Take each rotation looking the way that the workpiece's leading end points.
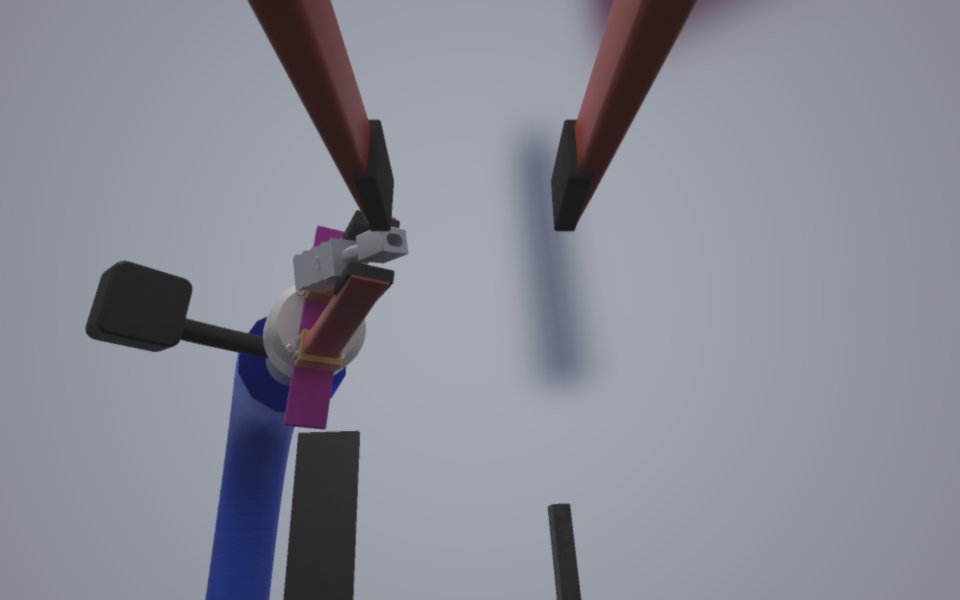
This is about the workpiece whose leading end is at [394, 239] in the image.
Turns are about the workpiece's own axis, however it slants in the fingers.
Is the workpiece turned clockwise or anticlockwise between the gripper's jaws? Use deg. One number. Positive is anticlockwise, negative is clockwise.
-16

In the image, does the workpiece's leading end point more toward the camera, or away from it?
Toward

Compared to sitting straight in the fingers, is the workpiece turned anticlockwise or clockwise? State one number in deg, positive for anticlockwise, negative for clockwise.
-16
